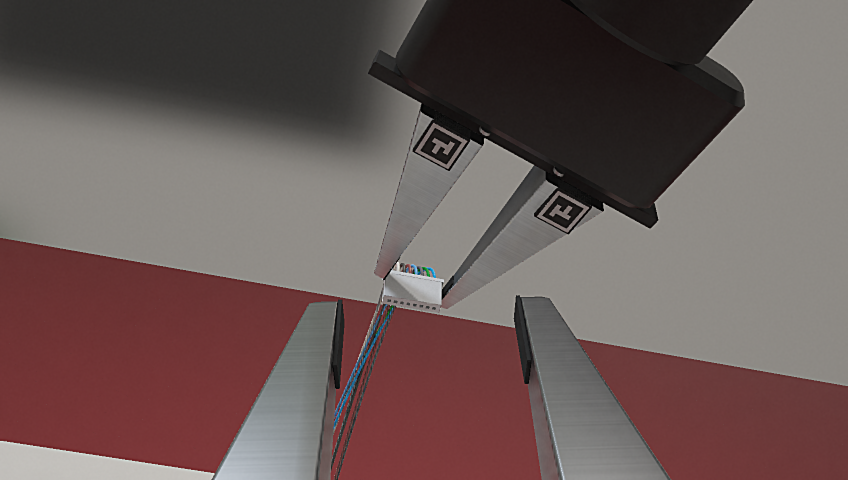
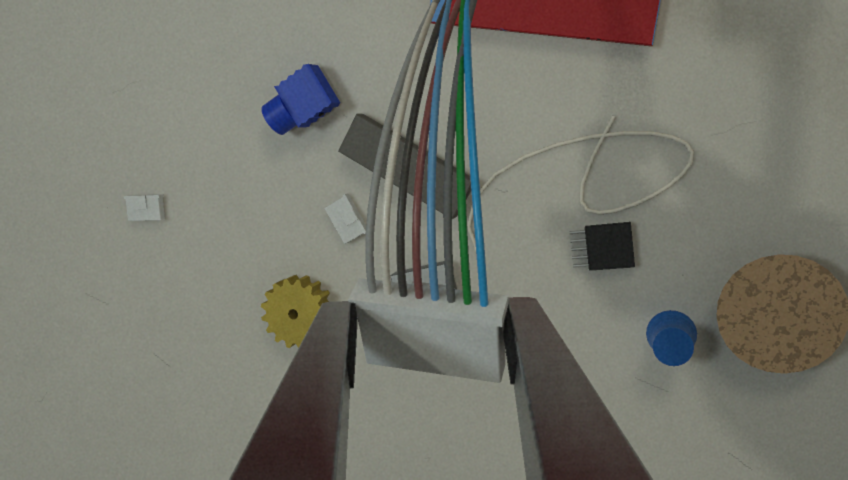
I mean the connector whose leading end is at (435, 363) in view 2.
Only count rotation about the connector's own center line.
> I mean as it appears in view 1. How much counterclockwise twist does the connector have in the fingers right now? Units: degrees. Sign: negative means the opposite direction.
+17
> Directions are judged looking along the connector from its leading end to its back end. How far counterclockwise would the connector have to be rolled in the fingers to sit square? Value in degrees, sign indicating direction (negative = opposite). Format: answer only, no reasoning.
-17
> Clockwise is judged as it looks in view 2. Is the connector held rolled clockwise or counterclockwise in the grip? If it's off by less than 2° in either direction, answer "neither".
clockwise
